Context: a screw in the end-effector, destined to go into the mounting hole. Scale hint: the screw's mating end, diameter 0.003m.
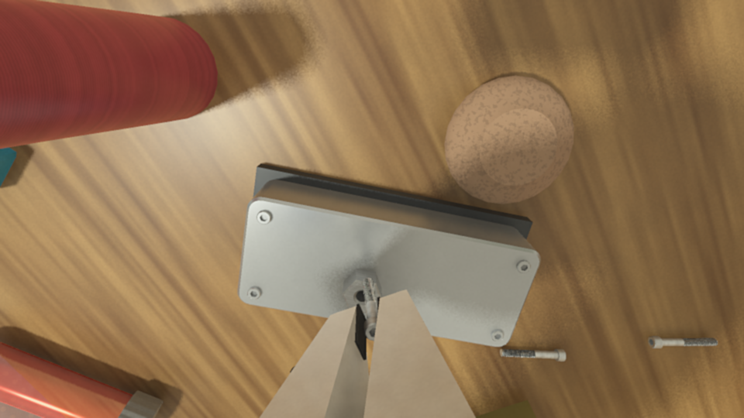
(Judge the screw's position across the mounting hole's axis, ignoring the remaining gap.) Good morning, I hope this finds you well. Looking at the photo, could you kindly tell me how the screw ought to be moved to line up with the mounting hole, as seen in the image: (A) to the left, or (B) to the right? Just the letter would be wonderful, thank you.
A
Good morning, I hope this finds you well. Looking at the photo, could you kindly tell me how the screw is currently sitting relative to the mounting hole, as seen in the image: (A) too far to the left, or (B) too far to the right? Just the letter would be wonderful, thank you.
B
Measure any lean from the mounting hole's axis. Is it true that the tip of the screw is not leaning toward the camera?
Yes
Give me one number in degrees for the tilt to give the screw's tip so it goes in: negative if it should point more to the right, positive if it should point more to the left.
-3°
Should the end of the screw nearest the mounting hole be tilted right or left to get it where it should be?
right
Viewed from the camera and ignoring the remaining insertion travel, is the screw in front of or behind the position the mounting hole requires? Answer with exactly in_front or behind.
in_front
